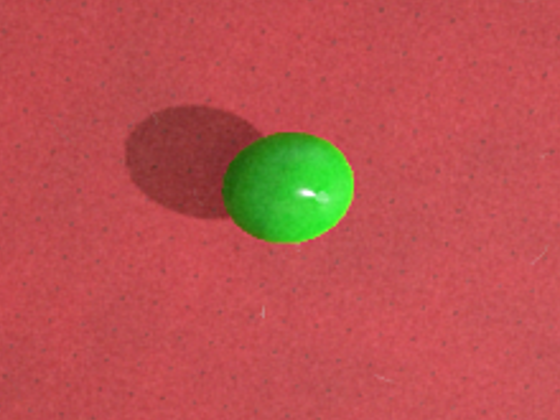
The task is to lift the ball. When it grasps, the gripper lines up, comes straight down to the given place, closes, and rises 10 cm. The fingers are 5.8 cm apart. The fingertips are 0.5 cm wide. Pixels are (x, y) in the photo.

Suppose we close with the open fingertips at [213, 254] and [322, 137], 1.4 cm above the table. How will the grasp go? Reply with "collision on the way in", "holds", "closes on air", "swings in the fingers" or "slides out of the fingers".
holds
